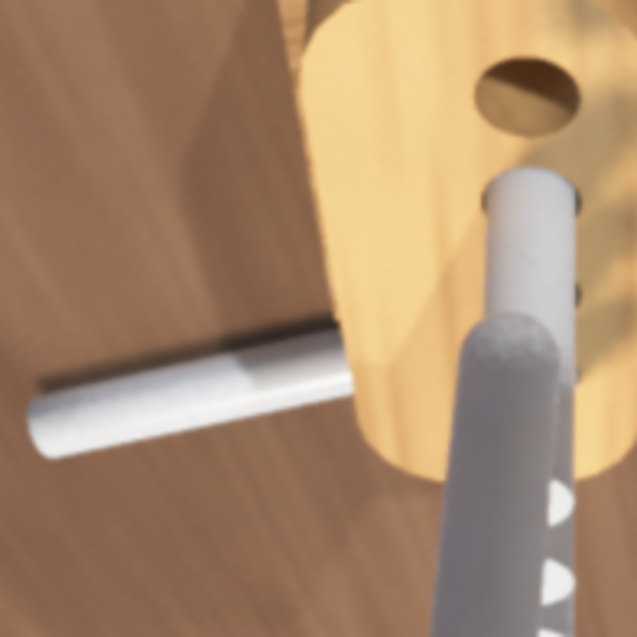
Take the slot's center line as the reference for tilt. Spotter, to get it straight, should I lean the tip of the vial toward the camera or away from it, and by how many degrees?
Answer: Away from the camera, 4°
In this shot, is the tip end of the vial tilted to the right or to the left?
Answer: It's tilted to the right.
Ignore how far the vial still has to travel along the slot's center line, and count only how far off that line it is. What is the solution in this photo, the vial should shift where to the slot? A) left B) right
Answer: B
